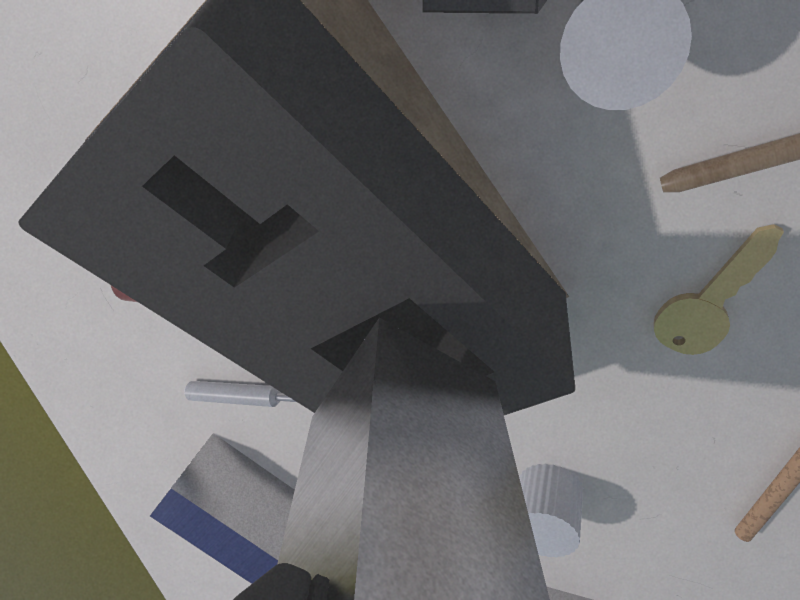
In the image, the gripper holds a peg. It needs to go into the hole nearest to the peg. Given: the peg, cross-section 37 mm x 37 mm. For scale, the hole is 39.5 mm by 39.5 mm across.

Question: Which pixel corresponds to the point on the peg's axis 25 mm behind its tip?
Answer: [401, 459]

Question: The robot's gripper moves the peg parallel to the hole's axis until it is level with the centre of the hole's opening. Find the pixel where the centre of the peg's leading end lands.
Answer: [408, 354]

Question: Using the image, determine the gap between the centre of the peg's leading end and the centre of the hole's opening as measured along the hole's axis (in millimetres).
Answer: 15.7 mm

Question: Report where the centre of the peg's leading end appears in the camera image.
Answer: [402, 399]

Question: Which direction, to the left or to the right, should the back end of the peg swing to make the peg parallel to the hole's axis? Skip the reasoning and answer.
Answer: Left

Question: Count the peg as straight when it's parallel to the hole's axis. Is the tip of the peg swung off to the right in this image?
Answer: No.

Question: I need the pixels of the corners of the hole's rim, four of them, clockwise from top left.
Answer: [310, 348], [409, 298], [495, 372], [396, 409]

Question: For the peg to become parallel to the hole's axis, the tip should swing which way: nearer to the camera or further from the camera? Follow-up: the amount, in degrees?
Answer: Nearer, 23 degrees

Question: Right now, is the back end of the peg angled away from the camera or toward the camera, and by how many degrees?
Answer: Toward the camera, 23 degrees

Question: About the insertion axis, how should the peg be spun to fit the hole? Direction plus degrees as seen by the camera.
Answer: CW 18°

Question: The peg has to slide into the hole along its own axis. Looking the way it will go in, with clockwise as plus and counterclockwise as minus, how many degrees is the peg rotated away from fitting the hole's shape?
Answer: -18°

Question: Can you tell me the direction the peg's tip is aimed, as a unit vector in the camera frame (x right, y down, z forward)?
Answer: [0.00, -0.43, 0.90]

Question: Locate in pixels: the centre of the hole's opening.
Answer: [402, 360]

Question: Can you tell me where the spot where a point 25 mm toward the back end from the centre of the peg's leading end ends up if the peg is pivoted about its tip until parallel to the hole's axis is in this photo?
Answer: [391, 484]

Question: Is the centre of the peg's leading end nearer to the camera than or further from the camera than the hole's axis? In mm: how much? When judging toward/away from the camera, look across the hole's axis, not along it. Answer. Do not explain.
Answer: Nearer, 3.3 mm

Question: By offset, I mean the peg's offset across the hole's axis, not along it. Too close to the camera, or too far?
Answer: Too close.

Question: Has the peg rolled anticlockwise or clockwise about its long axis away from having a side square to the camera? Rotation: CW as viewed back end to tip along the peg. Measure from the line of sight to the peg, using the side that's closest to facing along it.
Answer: Clockwise
